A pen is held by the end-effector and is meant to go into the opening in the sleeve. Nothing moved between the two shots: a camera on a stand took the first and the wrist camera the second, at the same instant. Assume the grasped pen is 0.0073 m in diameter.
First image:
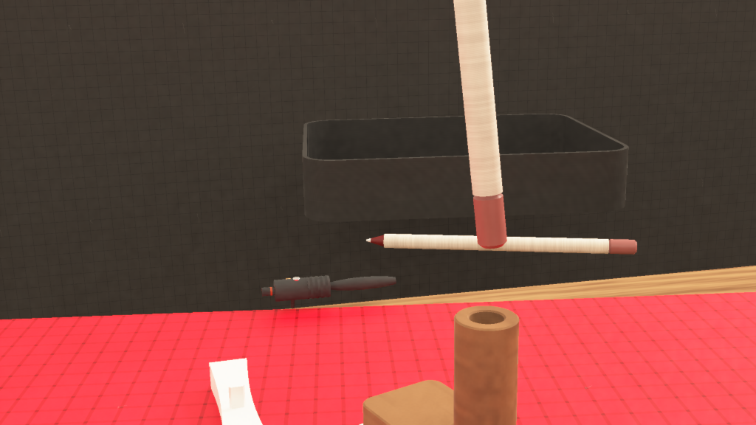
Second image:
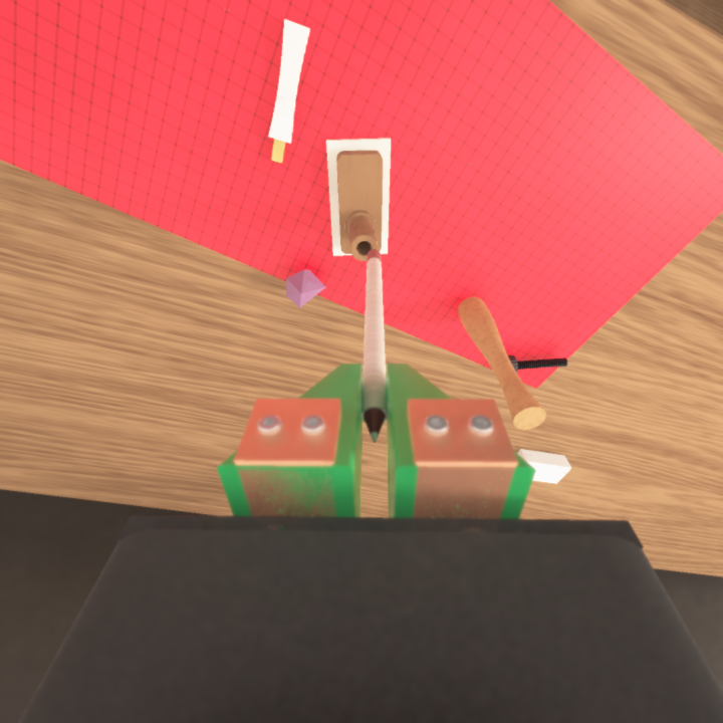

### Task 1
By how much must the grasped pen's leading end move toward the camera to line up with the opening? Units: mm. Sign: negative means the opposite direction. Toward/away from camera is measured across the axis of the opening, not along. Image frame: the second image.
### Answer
-2.4
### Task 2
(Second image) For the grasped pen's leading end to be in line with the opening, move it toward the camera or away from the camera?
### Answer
Away
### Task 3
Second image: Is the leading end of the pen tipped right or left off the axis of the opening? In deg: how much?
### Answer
Right, 4°
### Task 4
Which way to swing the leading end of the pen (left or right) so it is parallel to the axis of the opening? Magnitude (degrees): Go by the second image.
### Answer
Left, 4°
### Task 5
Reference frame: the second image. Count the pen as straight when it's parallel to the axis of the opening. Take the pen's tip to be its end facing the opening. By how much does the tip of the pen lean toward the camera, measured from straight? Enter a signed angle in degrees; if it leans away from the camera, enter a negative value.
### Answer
-4°
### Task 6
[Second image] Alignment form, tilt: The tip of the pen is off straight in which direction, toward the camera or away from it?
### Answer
The tip is off straight by 4° away from the camera.
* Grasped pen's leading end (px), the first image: [492, 245]
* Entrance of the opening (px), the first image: [486, 316]
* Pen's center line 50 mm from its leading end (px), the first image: [473, 42]
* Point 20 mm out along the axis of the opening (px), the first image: [487, 239]
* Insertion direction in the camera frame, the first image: [0.02, 0.97, 0.26]
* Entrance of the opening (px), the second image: [364, 248]
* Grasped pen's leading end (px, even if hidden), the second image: [374, 255]
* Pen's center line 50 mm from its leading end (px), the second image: [374, 295]
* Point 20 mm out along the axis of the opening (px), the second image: [366, 263]
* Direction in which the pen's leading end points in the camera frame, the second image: [0.03, -0.58, 0.82]
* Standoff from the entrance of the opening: 16.9 mm
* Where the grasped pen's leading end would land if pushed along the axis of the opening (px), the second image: [371, 242]
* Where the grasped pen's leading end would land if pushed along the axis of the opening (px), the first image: [491, 309]
